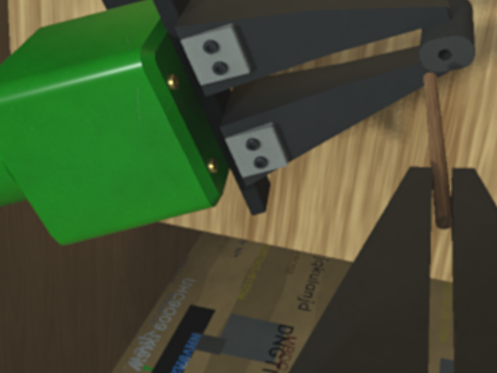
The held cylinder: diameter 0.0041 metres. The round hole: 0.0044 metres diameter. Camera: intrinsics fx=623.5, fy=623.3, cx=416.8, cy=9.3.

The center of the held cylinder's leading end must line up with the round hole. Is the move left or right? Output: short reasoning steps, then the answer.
Tip at (430, 78), round hole at (445, 55)
Gap along the axis ≈ 15.8 mm
Pushed straight in, it lands at (432, 52)
Its miss has a component of 13.2 px left
Scale that way ≈ 3.03 px/mm
Offset = 13.2 / 3.03 = 4.4 mm
So: right

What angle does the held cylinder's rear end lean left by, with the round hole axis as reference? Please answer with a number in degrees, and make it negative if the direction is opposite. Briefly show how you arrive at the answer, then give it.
Tip at (430, 78)
50 mm back along its center line: (441, 193)
If it were straight, that would be at (422, 192)
The difference has a component of 19.6 px right
At about 4.25 px/mm, that's 19.6 / 4.25 = 4.6 mm
Its rear end leans asin(4.6 / 50) = 5° that way, so its tip points left
So: -5
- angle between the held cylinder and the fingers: 6 deg
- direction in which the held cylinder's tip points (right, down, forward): [-0.04, -0.45, 0.89]
